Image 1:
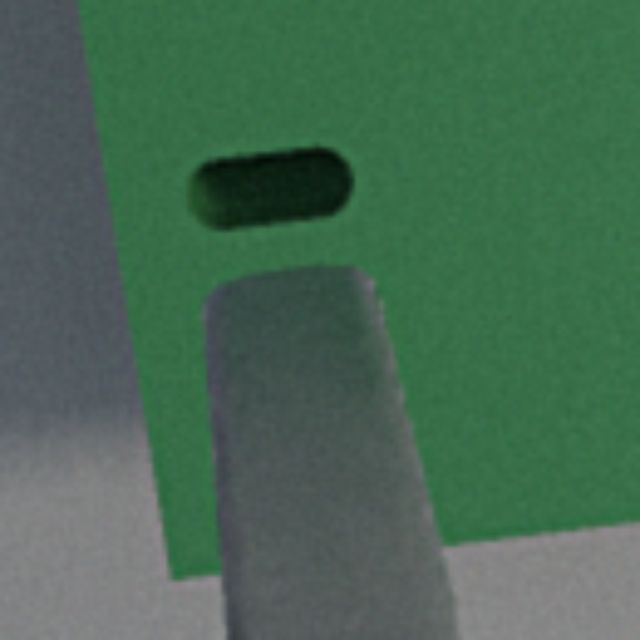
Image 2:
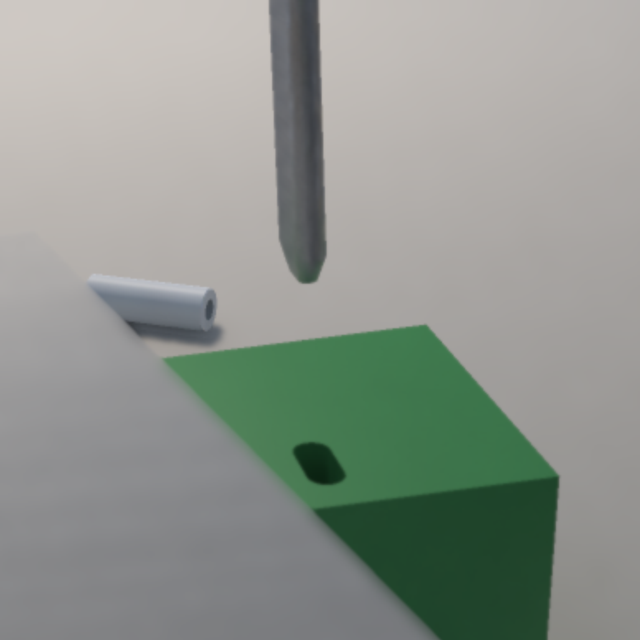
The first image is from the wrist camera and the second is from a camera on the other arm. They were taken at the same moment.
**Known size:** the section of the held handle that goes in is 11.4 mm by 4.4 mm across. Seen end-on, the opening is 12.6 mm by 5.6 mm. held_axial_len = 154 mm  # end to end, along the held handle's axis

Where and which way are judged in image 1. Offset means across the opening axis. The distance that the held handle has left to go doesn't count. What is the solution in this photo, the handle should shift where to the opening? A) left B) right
A
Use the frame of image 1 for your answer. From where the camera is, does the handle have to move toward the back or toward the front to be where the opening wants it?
back
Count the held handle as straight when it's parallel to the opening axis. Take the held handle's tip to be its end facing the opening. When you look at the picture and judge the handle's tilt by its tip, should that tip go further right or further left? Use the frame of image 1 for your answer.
The tip should go further right.
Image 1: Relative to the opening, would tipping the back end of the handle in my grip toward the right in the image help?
No
